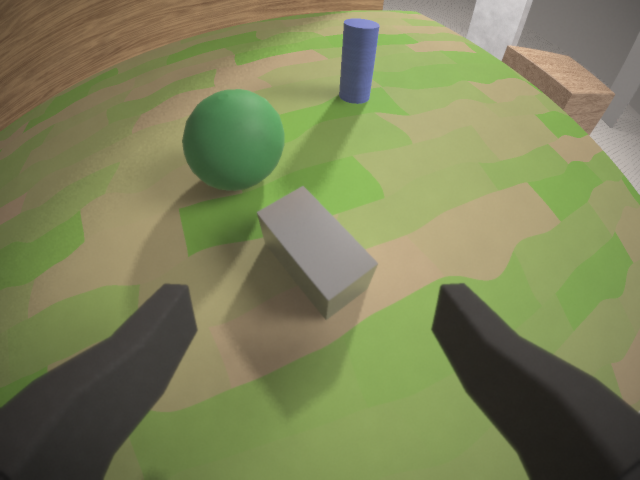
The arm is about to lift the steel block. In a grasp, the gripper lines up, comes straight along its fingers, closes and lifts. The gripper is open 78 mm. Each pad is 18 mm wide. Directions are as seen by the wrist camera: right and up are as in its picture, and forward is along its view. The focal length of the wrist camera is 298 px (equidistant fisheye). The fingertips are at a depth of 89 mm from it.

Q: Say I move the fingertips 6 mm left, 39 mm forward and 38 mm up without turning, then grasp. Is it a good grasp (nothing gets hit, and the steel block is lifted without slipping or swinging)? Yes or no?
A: No

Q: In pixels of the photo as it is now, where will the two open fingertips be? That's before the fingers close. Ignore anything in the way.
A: (216, 206) and (390, 205)

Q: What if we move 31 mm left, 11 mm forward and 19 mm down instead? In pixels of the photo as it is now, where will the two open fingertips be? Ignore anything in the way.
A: (139, 342) and (337, 355)

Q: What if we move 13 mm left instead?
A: (160, 306) and (398, 310)

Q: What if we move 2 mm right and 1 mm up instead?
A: (199, 306) and (442, 305)

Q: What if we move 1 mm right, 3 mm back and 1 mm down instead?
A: (193, 313) and (441, 312)

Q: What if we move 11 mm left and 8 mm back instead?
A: (152, 313) and (410, 317)

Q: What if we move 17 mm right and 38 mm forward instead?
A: (265, 291) and (438, 288)
